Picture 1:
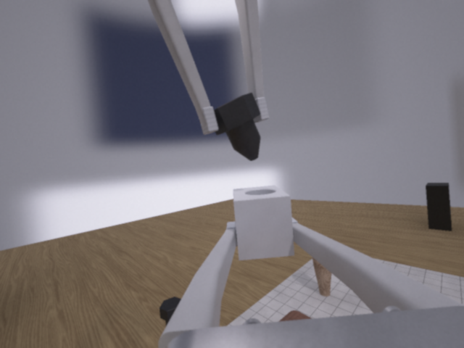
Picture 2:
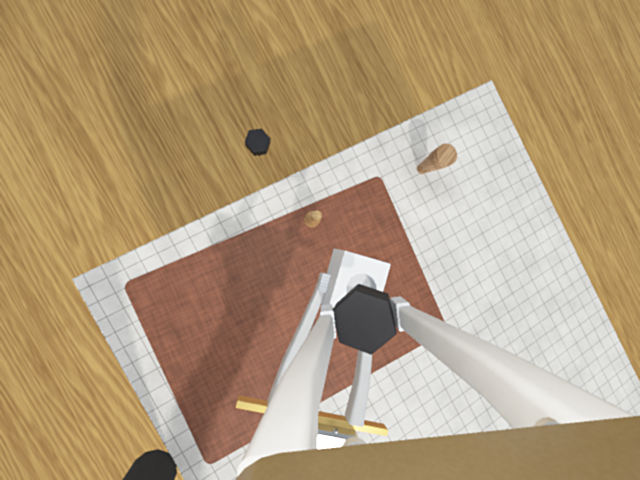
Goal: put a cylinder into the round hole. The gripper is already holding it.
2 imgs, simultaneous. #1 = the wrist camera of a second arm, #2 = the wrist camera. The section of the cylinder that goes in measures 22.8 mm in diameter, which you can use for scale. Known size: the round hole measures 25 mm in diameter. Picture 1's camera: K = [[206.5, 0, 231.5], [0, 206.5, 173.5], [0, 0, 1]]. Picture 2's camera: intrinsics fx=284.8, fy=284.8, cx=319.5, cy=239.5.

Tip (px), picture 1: (254,159)
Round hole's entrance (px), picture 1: (260,191)
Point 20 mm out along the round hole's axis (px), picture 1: (258,167)
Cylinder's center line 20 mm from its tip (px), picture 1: (243,135)
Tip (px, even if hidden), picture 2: (368,300)
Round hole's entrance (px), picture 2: (362,289)
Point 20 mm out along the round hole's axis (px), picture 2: (370,294)
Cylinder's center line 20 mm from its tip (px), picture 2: (366,308)
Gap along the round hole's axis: 26.9 mm
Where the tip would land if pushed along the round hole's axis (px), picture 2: (357,292)
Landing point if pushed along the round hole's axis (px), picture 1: (257,192)
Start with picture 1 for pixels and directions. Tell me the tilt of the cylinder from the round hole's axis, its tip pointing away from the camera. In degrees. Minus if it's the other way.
12
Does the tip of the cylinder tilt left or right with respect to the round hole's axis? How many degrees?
19 degrees right
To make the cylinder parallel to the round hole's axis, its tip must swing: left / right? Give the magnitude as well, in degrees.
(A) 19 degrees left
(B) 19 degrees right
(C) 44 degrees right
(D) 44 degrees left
A
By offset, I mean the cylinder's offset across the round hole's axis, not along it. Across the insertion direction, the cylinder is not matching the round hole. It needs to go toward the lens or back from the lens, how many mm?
Back from the lens, 3.6 mm.
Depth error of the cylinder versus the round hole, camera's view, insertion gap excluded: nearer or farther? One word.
nearer
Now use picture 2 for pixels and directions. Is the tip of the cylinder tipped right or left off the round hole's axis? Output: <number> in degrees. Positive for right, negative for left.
22
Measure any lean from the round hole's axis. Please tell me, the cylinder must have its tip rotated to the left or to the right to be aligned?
To the left.
